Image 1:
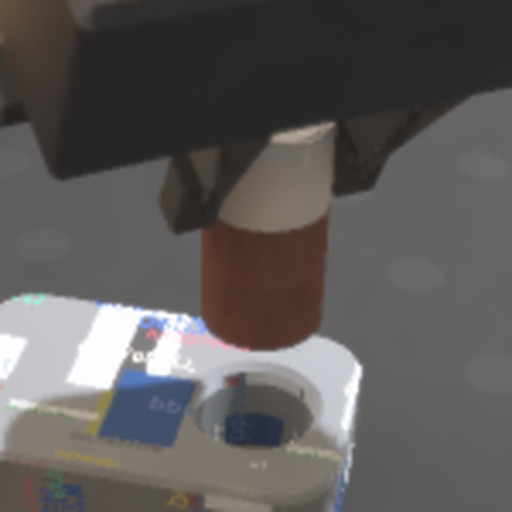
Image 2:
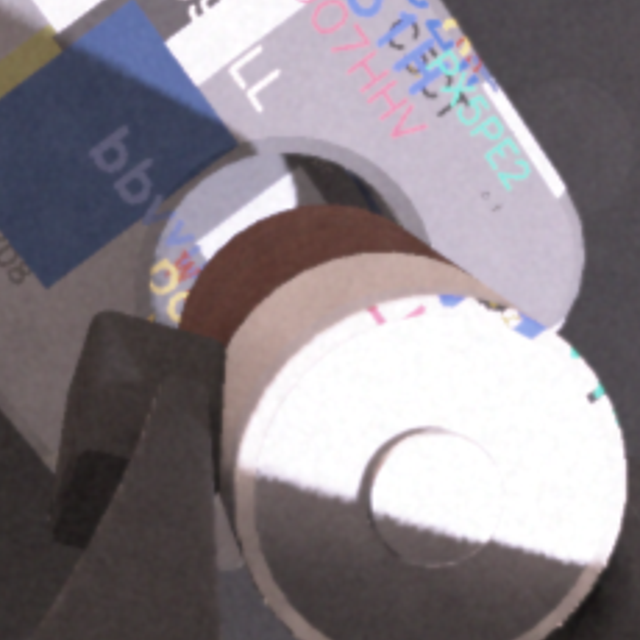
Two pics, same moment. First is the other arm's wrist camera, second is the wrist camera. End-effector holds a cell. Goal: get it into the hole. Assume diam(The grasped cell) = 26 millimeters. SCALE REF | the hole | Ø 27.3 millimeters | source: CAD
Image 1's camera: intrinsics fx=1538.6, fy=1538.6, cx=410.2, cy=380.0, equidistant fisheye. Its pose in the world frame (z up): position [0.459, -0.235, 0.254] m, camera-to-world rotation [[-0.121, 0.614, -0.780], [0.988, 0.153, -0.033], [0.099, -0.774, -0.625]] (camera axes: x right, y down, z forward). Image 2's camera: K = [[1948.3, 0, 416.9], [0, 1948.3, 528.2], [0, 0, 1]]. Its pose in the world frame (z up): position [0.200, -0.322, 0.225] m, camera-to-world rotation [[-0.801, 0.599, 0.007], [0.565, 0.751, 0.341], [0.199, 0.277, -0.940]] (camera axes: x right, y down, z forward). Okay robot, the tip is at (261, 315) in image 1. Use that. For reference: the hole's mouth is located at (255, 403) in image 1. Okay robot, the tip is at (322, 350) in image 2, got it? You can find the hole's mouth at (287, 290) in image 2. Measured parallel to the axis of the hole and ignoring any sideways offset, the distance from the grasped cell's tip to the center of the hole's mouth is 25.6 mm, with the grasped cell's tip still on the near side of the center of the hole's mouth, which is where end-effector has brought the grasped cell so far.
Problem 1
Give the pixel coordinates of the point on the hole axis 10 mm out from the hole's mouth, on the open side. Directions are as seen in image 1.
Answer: (256, 368)
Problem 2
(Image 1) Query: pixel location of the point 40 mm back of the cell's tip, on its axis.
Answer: (268, 155)
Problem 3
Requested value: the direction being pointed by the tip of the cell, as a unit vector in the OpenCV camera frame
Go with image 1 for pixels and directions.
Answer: [-0.09, 0.77, 0.63]
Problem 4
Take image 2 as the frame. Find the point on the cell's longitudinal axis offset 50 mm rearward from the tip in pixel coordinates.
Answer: (433, 495)
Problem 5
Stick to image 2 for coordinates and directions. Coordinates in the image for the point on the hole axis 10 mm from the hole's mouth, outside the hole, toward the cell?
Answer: (301, 307)
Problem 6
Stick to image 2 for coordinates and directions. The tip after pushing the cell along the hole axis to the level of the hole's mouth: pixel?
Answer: (283, 302)
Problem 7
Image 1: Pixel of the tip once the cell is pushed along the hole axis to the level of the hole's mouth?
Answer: (257, 406)
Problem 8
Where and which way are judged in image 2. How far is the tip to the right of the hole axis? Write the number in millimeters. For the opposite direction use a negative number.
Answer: 0
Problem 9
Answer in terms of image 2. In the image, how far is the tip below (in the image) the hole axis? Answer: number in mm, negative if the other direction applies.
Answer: 1
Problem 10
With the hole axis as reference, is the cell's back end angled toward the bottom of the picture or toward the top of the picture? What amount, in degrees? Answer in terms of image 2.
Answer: 0°
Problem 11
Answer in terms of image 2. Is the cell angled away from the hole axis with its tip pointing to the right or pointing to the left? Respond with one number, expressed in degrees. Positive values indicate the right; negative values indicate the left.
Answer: 1
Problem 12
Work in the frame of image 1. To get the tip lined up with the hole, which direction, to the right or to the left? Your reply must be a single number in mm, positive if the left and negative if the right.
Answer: 1
